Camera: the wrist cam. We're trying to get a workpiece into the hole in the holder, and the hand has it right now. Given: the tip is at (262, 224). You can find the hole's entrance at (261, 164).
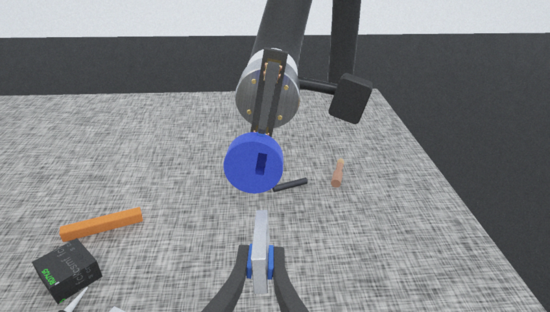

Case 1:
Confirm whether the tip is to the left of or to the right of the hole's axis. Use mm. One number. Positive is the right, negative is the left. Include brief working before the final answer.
Tip at (262, 224), hole at (261, 164)
Gap along the axis ≈ 66.3 mm
Pushed straight in, it lands at (268, 168)
Its miss has a component of 8.3 px to the right
Scale that way ≈ 1.39 px/mm
Offset = 8.3 / 1.39 = 6.0 mm
Final answer: 6.0

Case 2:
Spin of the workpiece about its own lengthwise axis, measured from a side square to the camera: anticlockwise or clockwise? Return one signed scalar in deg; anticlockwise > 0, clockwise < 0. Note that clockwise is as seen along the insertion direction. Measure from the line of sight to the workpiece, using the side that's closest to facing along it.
7

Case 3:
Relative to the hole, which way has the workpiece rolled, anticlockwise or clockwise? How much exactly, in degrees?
14° anticlockwise

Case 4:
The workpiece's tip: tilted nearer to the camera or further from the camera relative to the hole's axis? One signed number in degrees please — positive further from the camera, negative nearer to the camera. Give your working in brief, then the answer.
If it were straight, the workpiece would be seen about 37° from end-on
It's seen about 26° from end-on
Its tail end leans 37 - 26 = 11° nearer to the camera, so its tip points further from the camera
Final answer: 11

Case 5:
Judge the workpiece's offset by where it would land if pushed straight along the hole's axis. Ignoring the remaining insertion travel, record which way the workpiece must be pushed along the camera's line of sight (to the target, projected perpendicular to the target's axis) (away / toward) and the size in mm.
Toward, 2.6 mm

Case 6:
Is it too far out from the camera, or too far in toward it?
Too far out from the camera, 2.6 mm.
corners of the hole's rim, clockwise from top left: (258, 152), (267, 154), (263, 175), (254, 174)
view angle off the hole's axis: 28°
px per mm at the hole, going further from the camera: 1.2
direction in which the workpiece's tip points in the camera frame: [-0.01, -0.27, 0.96]
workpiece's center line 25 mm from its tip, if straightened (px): (259, 254)
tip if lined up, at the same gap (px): (252, 219)
